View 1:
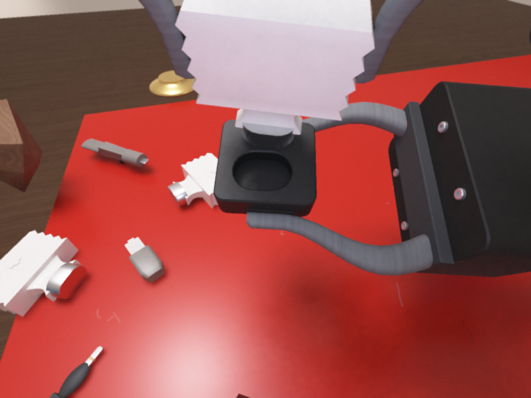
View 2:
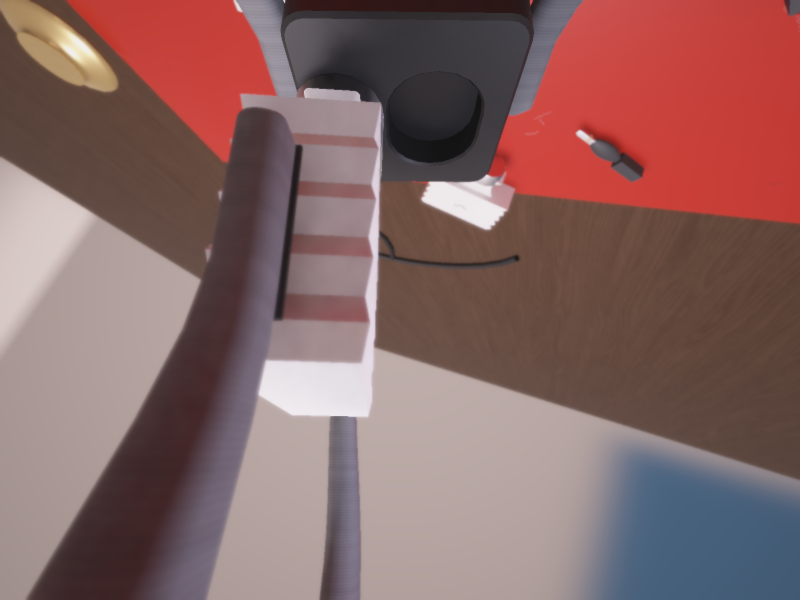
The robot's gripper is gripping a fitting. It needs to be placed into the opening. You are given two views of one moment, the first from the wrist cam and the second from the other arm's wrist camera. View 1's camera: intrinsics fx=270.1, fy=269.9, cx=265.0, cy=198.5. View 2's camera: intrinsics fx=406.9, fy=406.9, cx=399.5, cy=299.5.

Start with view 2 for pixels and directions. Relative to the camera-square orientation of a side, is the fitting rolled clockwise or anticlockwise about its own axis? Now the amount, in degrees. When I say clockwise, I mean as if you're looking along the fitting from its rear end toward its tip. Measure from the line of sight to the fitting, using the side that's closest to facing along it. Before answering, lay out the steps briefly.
Across its tip, its midline runs from (300, 120) to (381, 125)
Square to the camera, that would run from (299, 115) to (380, 129)
So it's rolled about 8° anticlockwise
So: Anticlockwise, 8 degrees

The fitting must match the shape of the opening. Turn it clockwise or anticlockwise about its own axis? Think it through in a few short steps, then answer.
Across its tip, its midline runs from (300, 120) to (381, 125)
Matched to the opening, that would run from (300, 122) to (381, 123)
So it's rolled about 3° clockwise
So: Anticlockwise

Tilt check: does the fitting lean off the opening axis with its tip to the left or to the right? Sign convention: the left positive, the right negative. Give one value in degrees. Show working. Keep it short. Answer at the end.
Tip at (340, 122)
50 mm back along its center line: (319, 344)
If it were straight, that would be at (322, 347)
The difference has a component of 1.7 px to the left
At about 5.77 px/mm, that's 1.7 / 5.77 = 0.3 mm
Its rear end leans asin(0.3 / 50) = 0° that way
So: 0

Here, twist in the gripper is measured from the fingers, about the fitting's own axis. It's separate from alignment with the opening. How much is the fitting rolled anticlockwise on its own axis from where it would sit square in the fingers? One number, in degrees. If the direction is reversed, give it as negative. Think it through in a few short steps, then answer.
Across its tip, its midline runs from (300, 120) to (381, 125)
Square in the fingers, that would run from (300, 122) to (381, 122)
So it's rolled about 4° clockwise
So: -4

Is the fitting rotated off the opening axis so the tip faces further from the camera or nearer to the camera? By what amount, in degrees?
Further, 2 degrees
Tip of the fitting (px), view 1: (268, 132)
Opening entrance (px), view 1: (262, 169)
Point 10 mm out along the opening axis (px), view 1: (262, 158)
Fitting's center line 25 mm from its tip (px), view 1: (271, 93)
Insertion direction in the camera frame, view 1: [0.00, 0.40, 0.92]
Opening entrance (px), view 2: (433, 125)
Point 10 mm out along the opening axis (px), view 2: (433, 163)
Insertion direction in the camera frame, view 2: [0.02, -0.94, 0.33]
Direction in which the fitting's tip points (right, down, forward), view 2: [0.02, -0.93, 0.37]
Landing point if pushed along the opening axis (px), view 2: (341, 119)
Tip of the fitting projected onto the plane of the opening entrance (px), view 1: (268, 133)
